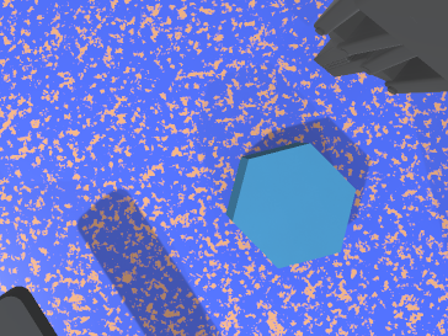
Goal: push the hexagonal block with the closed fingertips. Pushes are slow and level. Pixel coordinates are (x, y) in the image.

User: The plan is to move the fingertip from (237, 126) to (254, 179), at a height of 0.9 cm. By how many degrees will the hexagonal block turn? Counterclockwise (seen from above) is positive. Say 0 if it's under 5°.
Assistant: 20
